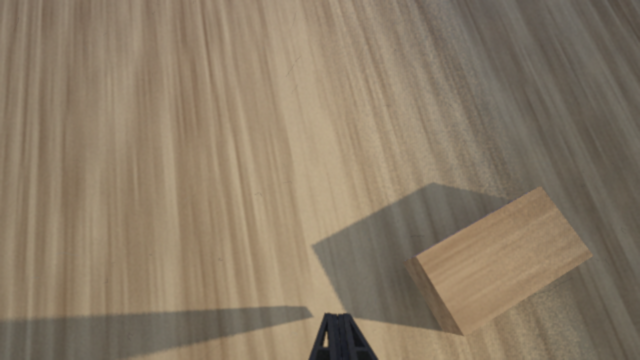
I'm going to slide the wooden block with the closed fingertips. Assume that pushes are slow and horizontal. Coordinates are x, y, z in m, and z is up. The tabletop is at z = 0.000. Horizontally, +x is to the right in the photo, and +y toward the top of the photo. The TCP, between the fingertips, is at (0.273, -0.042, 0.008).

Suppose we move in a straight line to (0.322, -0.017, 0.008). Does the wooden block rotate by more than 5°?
Yes.
